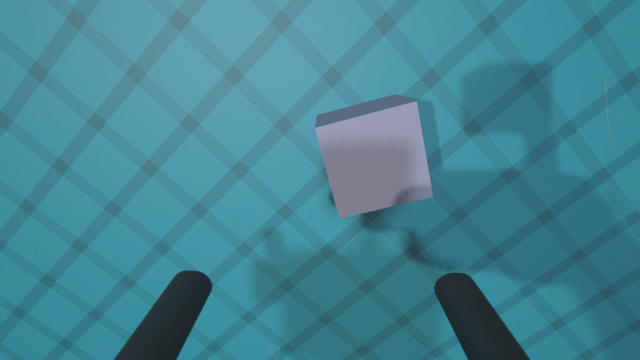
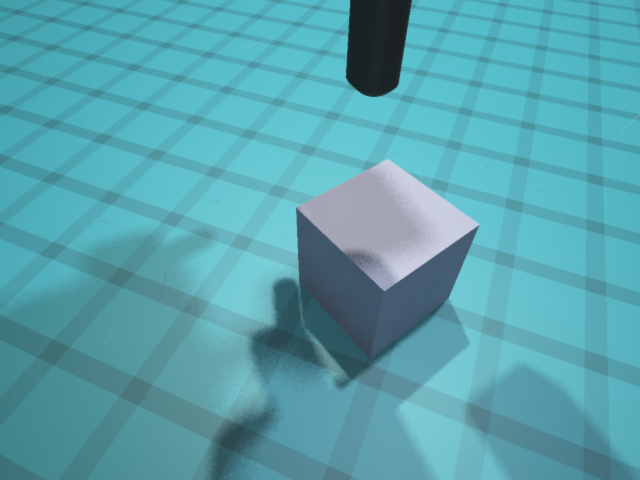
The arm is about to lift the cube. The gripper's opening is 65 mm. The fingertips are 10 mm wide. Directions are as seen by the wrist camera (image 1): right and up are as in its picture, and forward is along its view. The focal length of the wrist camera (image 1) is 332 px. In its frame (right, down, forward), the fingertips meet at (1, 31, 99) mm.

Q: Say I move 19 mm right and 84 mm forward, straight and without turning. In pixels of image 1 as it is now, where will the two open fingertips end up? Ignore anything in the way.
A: (296, 234) and (414, 235)

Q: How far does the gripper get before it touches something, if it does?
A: All the way
